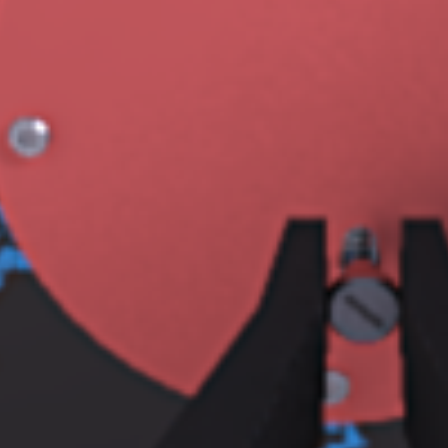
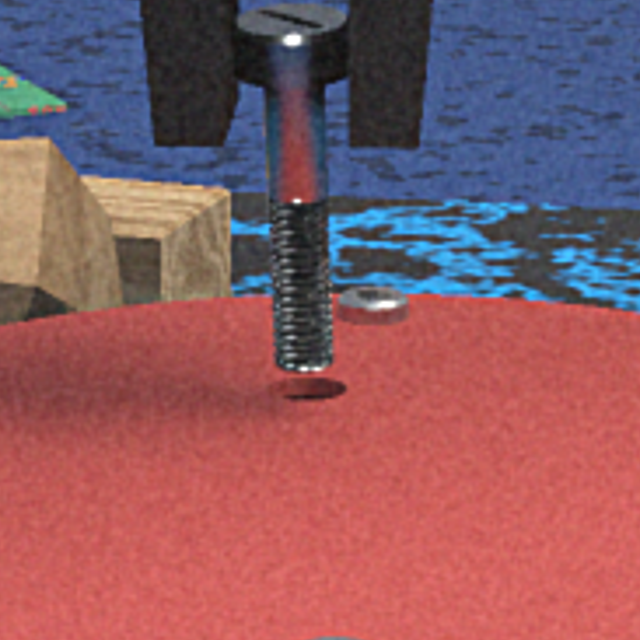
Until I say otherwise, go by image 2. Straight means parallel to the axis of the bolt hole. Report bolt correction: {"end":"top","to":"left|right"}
{"end":"top","to":"right"}
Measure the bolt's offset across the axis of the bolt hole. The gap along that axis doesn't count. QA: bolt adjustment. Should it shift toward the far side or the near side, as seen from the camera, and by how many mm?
Far side, 4.8 mm
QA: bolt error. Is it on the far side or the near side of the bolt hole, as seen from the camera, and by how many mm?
Near side, 4.8 mm
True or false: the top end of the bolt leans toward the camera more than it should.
True
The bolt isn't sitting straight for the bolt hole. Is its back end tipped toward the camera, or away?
Toward
